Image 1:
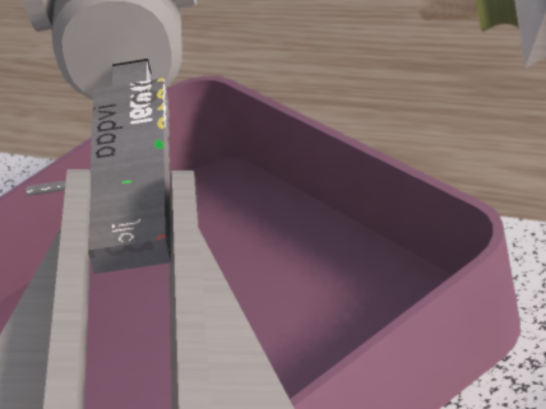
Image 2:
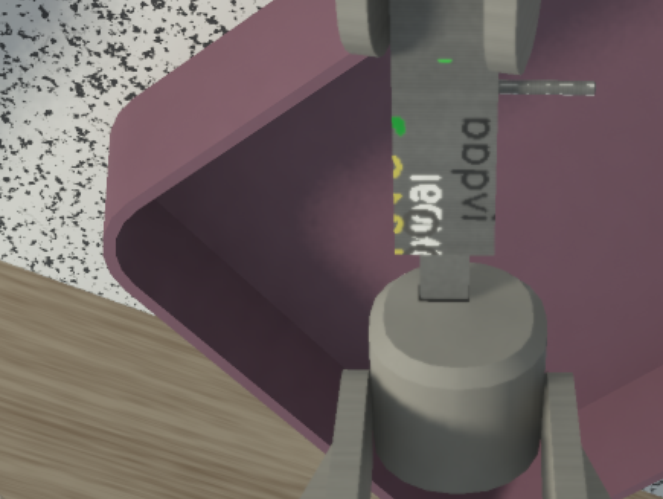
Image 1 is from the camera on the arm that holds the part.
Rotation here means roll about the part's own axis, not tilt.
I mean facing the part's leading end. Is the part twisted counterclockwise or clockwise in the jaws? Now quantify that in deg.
clockwise, 12 degrees
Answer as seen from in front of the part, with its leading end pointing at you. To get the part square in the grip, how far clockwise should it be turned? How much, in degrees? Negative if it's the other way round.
-12
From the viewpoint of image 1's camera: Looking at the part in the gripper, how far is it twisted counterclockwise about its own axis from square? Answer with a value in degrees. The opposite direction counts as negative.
12
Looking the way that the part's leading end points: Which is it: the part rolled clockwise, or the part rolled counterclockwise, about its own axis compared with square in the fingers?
counterclockwise
